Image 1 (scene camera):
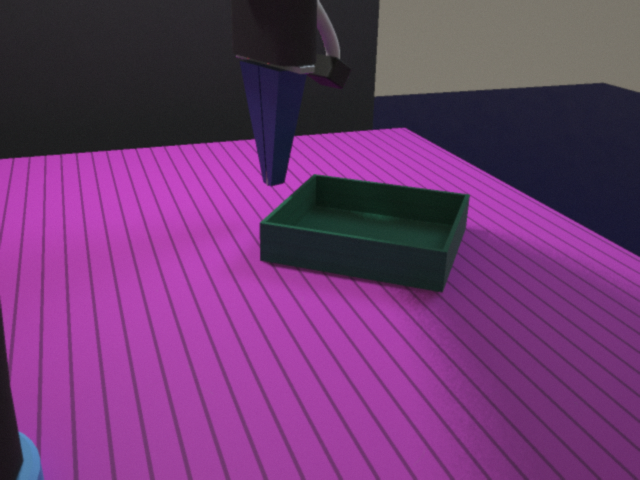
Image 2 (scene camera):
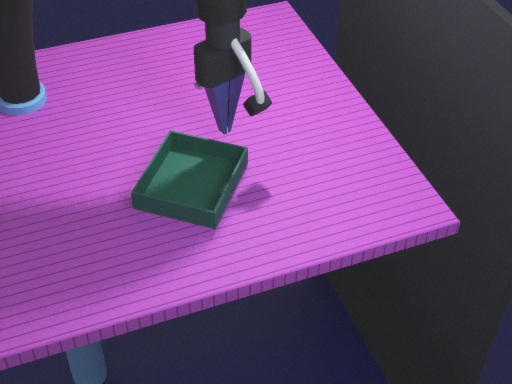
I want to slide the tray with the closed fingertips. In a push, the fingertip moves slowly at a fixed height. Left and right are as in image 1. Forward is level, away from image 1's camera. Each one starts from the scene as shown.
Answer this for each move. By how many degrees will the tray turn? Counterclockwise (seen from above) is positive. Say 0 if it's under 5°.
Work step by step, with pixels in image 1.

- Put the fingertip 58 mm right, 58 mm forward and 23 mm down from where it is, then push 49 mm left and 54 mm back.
Center of mass: (369, 232)
Path: (331, 187) to (283, 204)
Looking along the push, its line passes 100 mm right of the center of mass.
Pushing on the right turns it counterclockwise.
Answer: 24

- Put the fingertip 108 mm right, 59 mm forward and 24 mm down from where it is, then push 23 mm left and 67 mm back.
Center of mass: (369, 232)
Path: (377, 188) to (359, 211)
Looking along the push, its line passes 22 mm right of the center of mass.
Pushing on the right turns it counterclockwise.
Answer: 8

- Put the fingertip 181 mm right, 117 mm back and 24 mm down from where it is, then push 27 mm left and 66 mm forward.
Center of mass: (369, 232)
Path: (480, 261) to (436, 229)
Looking along the push, its line passes 58 mm right of the center of mass.
Pushing on the right turns it counterclockwise.
Answer: 18

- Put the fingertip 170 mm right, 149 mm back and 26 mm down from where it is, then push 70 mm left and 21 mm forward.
Center of mass: (369, 232)
Path: (475, 281) to (385, 267)
Looking along the push, its line passes 69 mm left of the center of mass.
Pushing on the left turns it clockwise.
Answer: -23

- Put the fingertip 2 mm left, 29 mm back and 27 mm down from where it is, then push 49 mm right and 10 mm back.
Center of mass: (369, 232)
Path: (270, 220) to (321, 226)
Looking along the push, its line passes 4 mm left of the center of mass.
That leaves almost no lever to turn it.
Answer: 0

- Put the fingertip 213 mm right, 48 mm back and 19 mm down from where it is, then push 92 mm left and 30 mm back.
Center of mass: (369, 232)
Path: (499, 225) to (404, 236)
Looking along the push, its line passes 32 mm left of the center of mass.
Pushing on the left turns it clockwise.
Answer: -15
